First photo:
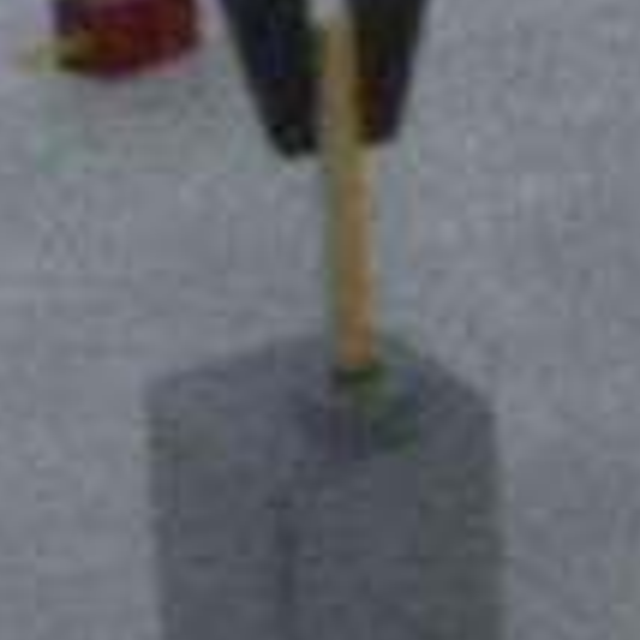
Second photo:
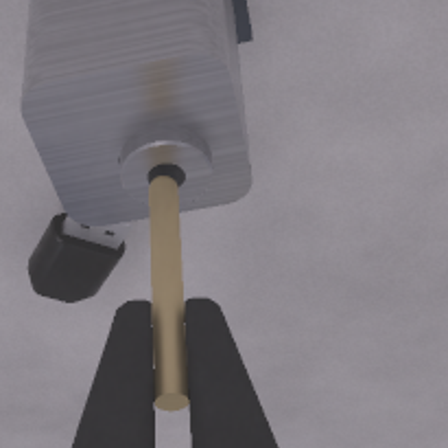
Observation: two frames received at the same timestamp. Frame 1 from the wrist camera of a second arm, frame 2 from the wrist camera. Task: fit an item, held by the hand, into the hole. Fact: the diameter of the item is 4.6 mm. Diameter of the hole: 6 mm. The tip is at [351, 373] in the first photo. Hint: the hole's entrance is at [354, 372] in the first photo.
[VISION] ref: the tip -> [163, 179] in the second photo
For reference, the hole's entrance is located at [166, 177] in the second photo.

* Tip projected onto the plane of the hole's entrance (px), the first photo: [351, 374]
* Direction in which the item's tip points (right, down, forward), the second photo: [-0.02, -0.82, 0.58]
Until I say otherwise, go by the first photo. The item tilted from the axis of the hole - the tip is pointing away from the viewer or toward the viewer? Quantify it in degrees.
0.0°
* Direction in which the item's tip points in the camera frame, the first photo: [0.05, 0.97, 0.24]
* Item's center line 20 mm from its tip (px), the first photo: [341, 201]
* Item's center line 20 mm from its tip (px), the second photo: [167, 280]
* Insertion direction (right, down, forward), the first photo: [0.05, 0.97, 0.24]
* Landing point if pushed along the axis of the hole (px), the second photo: [163, 179]
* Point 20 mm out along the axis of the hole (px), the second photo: [170, 278]
